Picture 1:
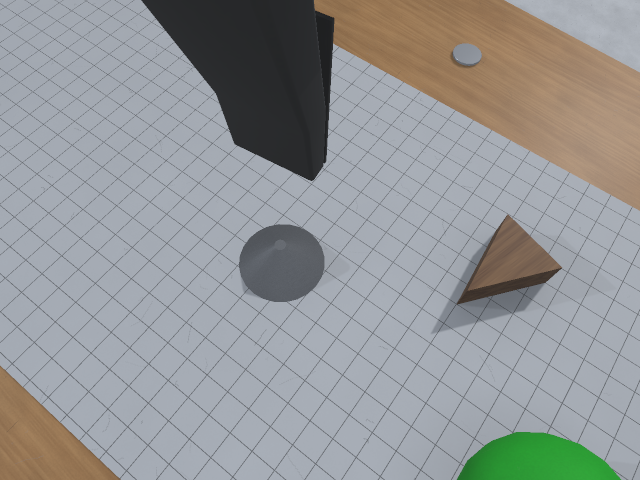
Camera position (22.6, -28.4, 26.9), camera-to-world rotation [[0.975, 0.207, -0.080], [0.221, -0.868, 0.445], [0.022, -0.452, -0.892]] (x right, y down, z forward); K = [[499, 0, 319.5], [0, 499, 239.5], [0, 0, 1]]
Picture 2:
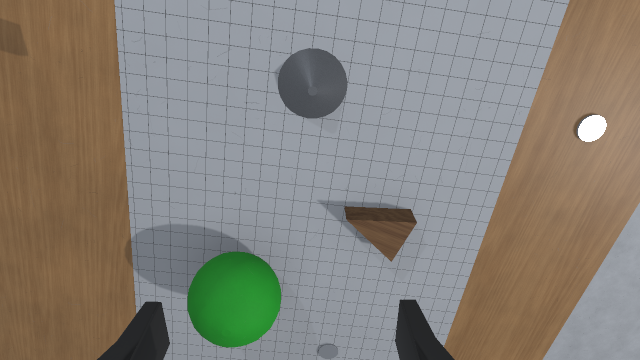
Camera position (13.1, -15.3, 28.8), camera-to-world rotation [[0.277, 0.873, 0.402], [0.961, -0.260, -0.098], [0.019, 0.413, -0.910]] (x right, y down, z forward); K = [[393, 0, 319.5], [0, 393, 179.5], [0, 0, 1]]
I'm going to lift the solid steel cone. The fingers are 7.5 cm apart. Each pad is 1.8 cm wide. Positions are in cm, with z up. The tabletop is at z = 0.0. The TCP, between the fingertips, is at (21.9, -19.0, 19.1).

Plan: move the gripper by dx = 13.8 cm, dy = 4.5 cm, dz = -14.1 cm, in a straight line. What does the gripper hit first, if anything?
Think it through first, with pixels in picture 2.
Path of the gripper's tip: (282, 321) to (405, 303)
Height above the table: 19.1 cm to 5.0 cm
Nothing is in the way.
Answer: Nothing

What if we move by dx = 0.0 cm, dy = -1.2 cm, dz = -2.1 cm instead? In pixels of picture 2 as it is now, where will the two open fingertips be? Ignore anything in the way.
(155, 288) and (355, 287)

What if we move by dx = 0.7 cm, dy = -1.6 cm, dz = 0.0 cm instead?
(130, 349) and (354, 347)

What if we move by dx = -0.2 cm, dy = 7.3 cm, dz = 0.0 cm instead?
(385, 265) and (628, 263)
